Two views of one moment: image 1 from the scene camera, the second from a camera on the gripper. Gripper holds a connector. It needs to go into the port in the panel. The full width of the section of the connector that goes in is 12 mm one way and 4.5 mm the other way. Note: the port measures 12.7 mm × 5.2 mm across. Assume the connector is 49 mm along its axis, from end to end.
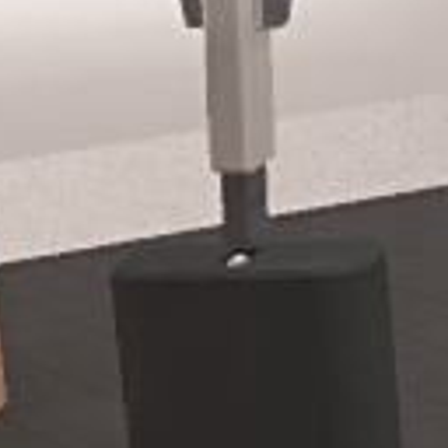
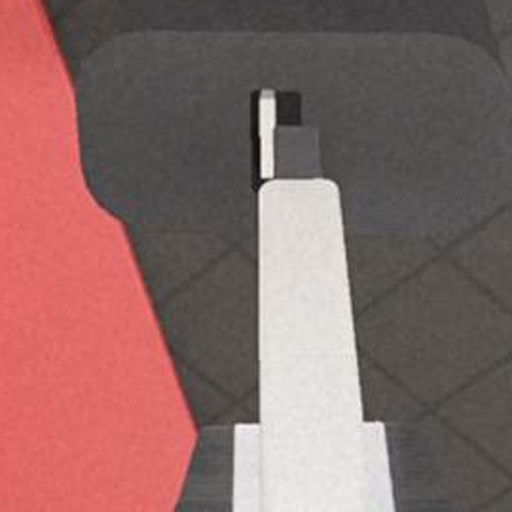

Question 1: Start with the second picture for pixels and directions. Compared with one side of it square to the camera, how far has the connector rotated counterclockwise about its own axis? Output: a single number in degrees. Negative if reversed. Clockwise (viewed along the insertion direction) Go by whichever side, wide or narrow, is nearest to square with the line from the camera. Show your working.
Across its leading end, its midline runs from (272, 175) to (317, 174)
Square to the camera, that would run from (272, 176) to (317, 174)
So it's rolled about 2° clockwise
Final answer: -2
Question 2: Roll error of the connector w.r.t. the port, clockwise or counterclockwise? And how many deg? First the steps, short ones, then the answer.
Across its leading end, its midline runs from (272, 175) to (317, 174)
Matched to the port, that would run from (272, 175) to (317, 174)
So it's rolled about 0°
Final answer: 0°
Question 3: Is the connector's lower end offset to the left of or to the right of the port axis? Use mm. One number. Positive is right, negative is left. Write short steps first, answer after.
Leading end at (294, 175), port at (275, 143)
Gap along the axis ≈ 3.7 mm
Pushed straight in, it lands at (295, 154)
Its miss has a component of 20.2 px right
Scale that way ≈ 9.59 px/mm
Offset = 20.2 / 9.59 = 2.1 mm
Final answer: 2.1
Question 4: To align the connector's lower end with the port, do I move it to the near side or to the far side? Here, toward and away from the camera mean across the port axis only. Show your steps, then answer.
The second picture: leading end at (294, 175), port at (275, 143)
The first picture: leading end at (246, 235), port at (239, 256)
Let g be the gap along the axis, d the offset away from the second picture's camera, and s the offset to the right in the second picture
s ≈ 2.1 mm
In the second picture it looks 3.0 mm out along the axis: 0.55 g + 0.83 d - 0.01 s = 3.0
In the first picture it looks 3.3 mm out along the axis: 0.98 g - 0.18 d - 0.07 s = 3.3
Solving: g = 3.7 mm, d = 1.2 mm
Final answer: near side
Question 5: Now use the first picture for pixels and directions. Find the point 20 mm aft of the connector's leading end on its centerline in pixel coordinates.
(241, 116)
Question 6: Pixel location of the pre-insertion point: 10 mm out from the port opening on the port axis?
(233, 197)
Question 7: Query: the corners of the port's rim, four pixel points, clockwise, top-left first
(212, 264), (235, 248), (265, 247), (242, 264)
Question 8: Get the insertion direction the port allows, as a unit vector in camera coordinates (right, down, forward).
[0.07, 0.96, 0.28]
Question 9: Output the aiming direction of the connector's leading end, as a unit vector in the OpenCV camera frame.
[0.02, 0.96, 0.29]
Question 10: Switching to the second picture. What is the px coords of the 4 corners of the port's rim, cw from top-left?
(249, 90), (301, 90), (301, 194), (251, 193)
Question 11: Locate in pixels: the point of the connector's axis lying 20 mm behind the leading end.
(301, 311)
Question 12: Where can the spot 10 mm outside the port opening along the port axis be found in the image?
(272, 201)
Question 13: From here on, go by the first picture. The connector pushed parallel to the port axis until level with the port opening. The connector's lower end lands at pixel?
(248, 257)
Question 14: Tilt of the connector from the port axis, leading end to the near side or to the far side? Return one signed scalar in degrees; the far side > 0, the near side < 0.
1
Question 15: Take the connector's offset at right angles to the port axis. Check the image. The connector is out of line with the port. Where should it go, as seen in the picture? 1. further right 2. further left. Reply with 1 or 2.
2
